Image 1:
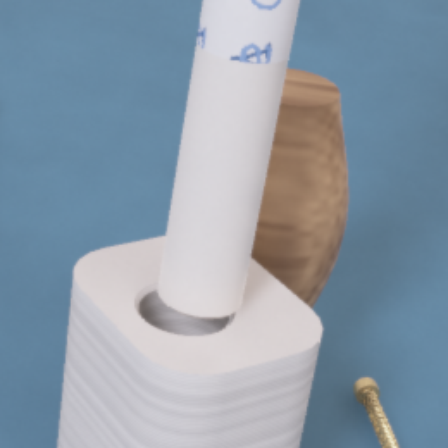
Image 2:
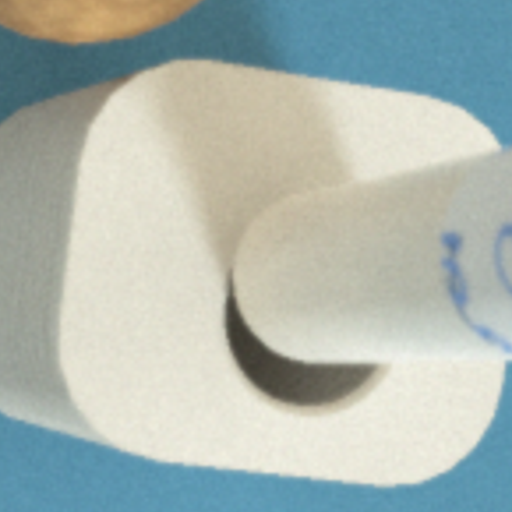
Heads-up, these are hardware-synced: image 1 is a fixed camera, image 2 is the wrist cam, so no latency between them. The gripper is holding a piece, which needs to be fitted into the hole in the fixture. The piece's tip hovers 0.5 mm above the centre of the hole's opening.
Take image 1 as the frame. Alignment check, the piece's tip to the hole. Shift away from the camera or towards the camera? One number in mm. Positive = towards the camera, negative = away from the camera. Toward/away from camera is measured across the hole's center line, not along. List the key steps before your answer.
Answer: Image 1: tip at (198, 299), hole at (184, 307)
Image 2: tip at (310, 277), hole at (312, 317)
Let g be the gap along the axis, d the offset away from image 1's camera, and s the offset to the right in image 1
s ≈ 2.6 mm
In image 1 it looks 2.1 mm out along the axis: 0.85 g + 0.53 d = 2.1
In image 2 it looks -0.5 mm out along the axis: 0.35 g - 0.71 d + 0.61 s = -0.5
Solving: g = 0.5 mm, d = 3.2 mm
So: 3.2

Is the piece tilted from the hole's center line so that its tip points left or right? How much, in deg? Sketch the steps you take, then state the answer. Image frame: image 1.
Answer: Tip at (198, 299)
50 mm back along its center line: (238, 70)
If it were straight, that would be at (232, 72)
The difference has a component of 6.5 px right
At about 5.35 px/mm, that's 6.5 / 5.35 = 1.2 mm
Its tail end leans asin(1.2 / 50) = 1° that way, so its tip points left
So: 1° left

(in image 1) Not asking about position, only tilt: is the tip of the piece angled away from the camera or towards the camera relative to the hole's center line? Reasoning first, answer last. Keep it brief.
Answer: Tip at (198, 299)
50 mm back along its center line: (238, 70)
If it were straight, that would be at (232, 72)
The difference has a component of 3.8 px away from the camera
At about 1.98 px/mm, that's 3.8 / 1.98 = 1.9 mm
Its tail end leans asin(1.9 / 50) = 2° that way, so its tip points towards the camera
So: Towards

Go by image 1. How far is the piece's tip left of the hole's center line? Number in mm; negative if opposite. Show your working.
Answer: Tip at (198, 299), hole at (184, 307)
Gap along the axis ≈ 0.5 mm
Pushed straight in, it lands at (198, 301)
Its miss has a component of 13.0 px right
Scale that way ≈ 4.92 px/mm
Offset = 13.0 / 4.92 = 2.6 mm
So: -2.6
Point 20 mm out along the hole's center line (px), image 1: (196, 221)
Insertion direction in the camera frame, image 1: [-0.10, 0.88, 0.47]
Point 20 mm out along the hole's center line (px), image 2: (386, 321)
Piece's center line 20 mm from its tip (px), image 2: (381, 269)
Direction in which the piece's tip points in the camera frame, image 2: [-0.28, 0.07, 0.96]
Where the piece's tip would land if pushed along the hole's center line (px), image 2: (308, 277)

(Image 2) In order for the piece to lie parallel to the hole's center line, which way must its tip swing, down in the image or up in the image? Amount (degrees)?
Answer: 2° up
